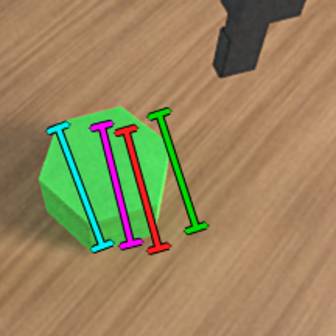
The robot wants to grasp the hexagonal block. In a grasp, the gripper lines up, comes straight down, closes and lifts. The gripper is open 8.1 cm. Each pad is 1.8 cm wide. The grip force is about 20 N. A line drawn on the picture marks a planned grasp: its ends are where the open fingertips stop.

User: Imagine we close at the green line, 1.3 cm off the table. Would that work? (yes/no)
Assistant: no
